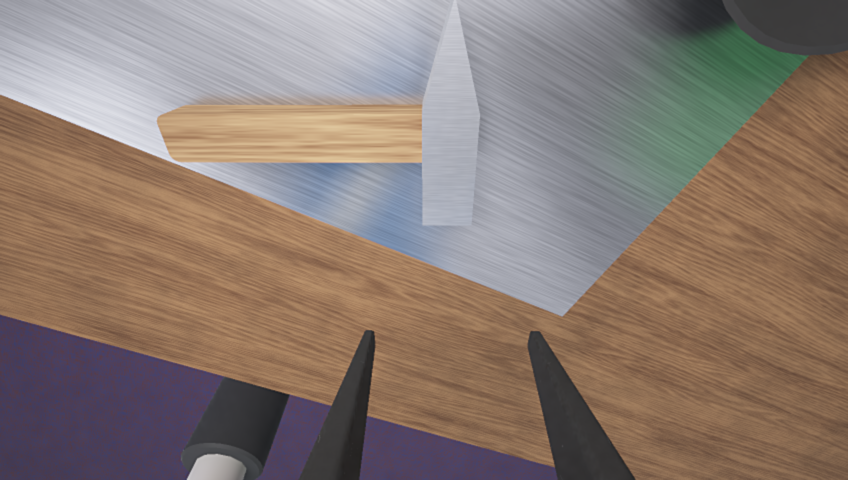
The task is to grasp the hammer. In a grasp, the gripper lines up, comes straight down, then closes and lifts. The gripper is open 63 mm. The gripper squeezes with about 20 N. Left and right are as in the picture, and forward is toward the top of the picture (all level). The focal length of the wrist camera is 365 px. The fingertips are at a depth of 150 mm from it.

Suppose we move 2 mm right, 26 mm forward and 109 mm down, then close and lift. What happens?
It's held firmly, and lifts cleanly.
